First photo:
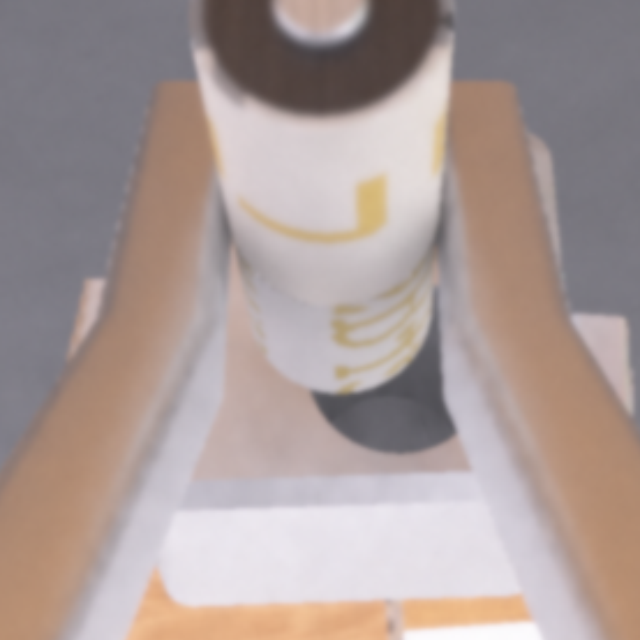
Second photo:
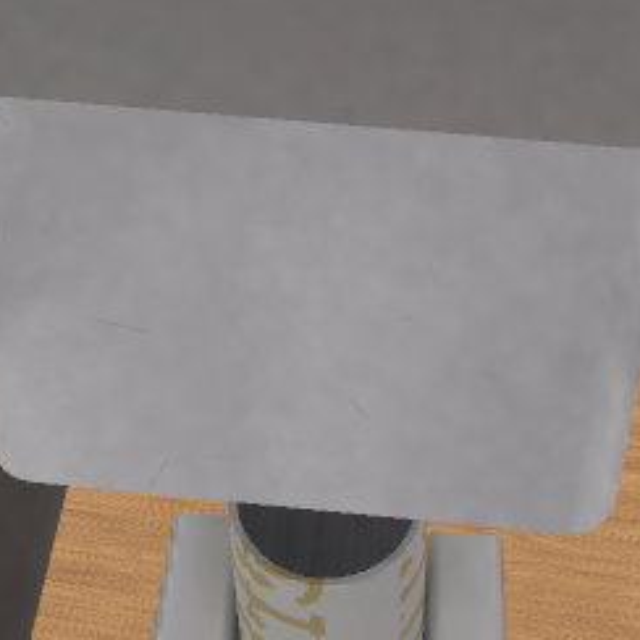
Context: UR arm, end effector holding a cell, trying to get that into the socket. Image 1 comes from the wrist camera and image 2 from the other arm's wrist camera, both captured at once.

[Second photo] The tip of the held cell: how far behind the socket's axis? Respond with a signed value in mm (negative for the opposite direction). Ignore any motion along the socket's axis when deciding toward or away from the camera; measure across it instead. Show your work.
The second photo: leading end at (326, 493), socket at (251, 353)
The first photo: leading end at (340, 305), socket at (397, 363)
Let g be the gap along the axis, d the offset away from the second photo's camera, and s the offset to the right in the second photo
s ≈ 4.8 mm
In the second photo it looks 10.1 mm out along the axis: 0.53 g - 0.85 d + 0.03 s = 10.1
In the first photo it looks 4.1 mm out along the axis: 0.32 g + 0.95 d + 0.03 s = 4.1
Solving: g = 16.5 mm, d = -1.4 mm
=> -1.4
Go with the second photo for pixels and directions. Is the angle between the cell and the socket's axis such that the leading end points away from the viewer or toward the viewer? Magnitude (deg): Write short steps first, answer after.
Leading end at (326, 493)
20 mm back along its center line: (331, 625)
If it were straight, that would be at (327, 617)
The difference has a component of 8.7 px toward the viewer
At about 12.2 px/mm, that's 8.7 / 12.2 = 0.7 mm
Its tail end leans asin(0.7 / 20) = 2° that way, so its leading end points away from the viewer
=> away, 2°
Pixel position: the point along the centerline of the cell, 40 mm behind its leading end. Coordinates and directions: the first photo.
(326, 86)
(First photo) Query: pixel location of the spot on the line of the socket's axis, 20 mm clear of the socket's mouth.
(404, 278)
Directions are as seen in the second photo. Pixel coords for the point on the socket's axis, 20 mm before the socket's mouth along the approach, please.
(260, 500)
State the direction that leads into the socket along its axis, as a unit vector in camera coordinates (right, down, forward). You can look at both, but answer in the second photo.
[-0.01, -0.67, -0.74]
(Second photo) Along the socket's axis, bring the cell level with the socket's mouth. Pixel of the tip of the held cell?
(325, 370)
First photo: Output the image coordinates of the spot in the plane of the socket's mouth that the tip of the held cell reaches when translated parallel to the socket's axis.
(340, 373)
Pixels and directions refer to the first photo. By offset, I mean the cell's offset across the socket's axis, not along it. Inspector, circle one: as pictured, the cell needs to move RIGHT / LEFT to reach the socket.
Right
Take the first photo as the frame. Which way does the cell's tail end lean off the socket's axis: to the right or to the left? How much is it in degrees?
left, 1°
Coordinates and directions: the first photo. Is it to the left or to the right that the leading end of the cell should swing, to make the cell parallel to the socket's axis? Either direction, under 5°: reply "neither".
neither
